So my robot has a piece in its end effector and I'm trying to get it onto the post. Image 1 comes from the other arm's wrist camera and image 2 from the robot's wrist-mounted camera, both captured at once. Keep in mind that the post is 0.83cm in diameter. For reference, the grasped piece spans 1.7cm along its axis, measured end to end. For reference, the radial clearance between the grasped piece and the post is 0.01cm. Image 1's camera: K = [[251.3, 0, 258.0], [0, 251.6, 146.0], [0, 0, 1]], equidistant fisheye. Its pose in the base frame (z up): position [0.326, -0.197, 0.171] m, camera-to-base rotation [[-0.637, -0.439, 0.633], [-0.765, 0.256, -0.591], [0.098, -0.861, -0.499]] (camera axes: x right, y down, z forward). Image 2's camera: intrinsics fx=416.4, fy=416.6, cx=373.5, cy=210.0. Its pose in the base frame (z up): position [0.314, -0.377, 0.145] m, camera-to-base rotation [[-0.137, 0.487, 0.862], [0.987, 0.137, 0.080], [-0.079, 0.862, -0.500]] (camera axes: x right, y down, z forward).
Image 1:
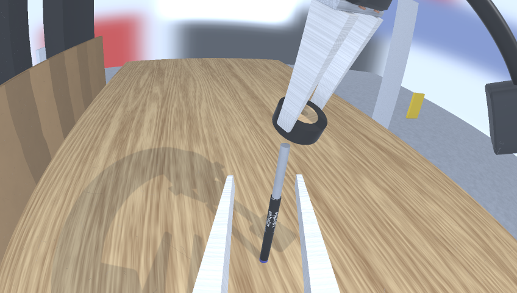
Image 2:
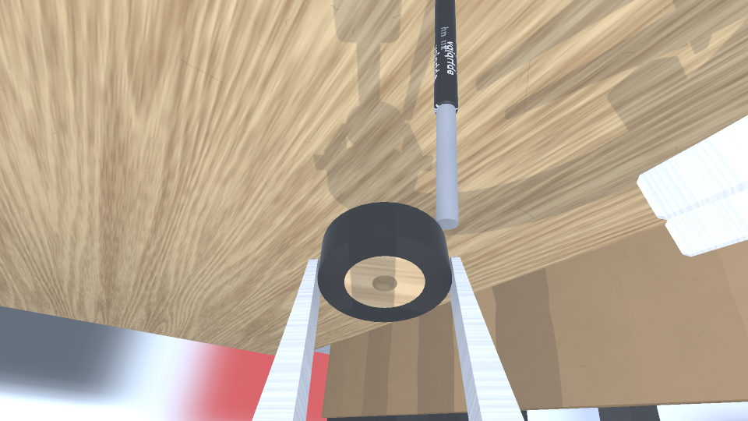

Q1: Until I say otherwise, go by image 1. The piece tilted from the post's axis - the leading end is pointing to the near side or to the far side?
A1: Far side

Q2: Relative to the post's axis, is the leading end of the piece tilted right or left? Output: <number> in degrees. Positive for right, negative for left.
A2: -14

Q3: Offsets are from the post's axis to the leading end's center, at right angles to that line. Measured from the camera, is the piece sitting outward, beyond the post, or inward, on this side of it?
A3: Outward

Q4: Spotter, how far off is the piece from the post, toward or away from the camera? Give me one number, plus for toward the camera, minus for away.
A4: -22.6 mm

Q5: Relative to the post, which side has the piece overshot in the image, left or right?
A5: Right

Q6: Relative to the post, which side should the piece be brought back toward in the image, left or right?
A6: Left
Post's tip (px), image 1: x=285, y=145
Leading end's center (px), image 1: x=296, y=126
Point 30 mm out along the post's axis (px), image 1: x=291, y=111
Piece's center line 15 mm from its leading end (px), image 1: x=302, y=113
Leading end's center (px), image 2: x=384, y=247
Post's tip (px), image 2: x=447, y=224
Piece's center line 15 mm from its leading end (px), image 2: x=384, y=279
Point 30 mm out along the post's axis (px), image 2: x=447, y=303
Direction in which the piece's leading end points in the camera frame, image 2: [0.01, -0.66, 0.75]
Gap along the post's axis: 8.3 mm
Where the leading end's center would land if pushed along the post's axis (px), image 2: x=385, y=228
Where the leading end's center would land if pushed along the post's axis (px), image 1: x=294, y=134

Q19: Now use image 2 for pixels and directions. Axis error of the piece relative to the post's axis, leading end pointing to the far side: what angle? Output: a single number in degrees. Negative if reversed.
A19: +18

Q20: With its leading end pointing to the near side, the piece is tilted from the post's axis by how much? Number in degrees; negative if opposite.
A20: -18

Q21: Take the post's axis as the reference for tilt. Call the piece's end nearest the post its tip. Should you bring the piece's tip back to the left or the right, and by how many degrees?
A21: The right, 5°

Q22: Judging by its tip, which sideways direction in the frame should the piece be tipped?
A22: Right
